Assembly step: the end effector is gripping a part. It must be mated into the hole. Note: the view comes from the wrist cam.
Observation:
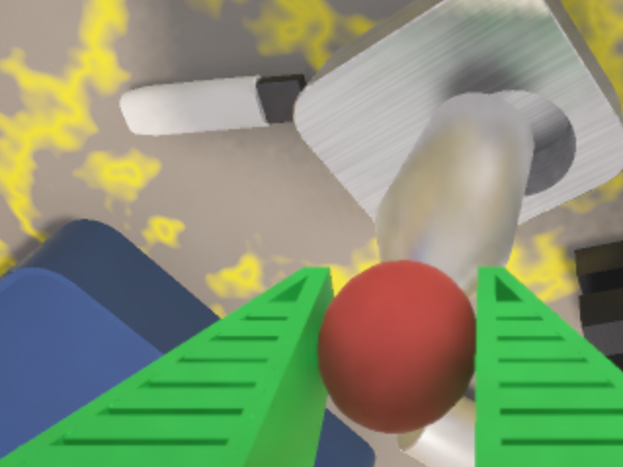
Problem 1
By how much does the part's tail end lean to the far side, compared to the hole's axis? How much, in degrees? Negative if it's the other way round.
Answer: -1

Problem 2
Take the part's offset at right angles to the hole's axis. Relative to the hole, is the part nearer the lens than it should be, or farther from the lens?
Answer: Nearer

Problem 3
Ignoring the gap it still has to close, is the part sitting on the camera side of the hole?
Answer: Yes

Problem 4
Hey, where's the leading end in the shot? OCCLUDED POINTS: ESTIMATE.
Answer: (479, 141)

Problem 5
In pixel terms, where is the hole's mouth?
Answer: (514, 145)

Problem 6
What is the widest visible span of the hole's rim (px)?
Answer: 123

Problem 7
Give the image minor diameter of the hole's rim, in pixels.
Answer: 106

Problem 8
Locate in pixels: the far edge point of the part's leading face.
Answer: (475, 185)

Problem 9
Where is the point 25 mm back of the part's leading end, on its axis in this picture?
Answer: (453, 206)

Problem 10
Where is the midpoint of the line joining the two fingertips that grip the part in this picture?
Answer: (406, 301)

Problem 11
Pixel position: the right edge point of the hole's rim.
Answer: (575, 152)

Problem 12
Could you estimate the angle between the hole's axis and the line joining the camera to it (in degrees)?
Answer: 30

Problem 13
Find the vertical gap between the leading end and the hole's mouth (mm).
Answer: 9.2

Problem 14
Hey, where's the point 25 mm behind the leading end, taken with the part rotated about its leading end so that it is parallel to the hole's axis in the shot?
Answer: (468, 211)

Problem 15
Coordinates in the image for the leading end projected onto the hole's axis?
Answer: (513, 167)

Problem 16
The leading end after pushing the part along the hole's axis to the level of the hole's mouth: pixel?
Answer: (483, 121)
